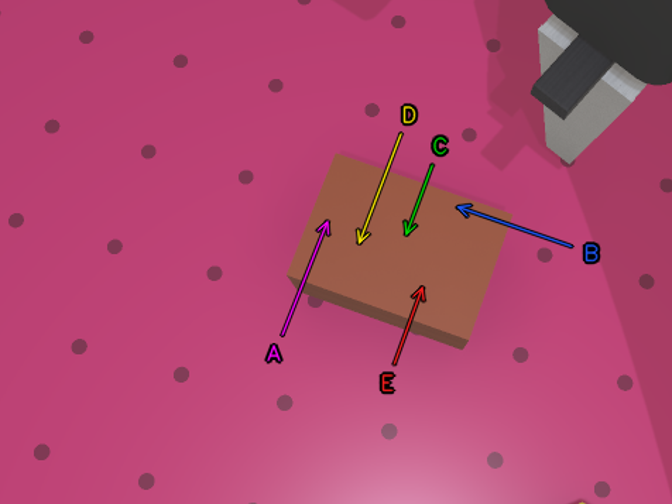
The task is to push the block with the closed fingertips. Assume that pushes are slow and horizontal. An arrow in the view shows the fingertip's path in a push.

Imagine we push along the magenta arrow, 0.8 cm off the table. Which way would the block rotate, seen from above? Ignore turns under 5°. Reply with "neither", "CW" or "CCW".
CW
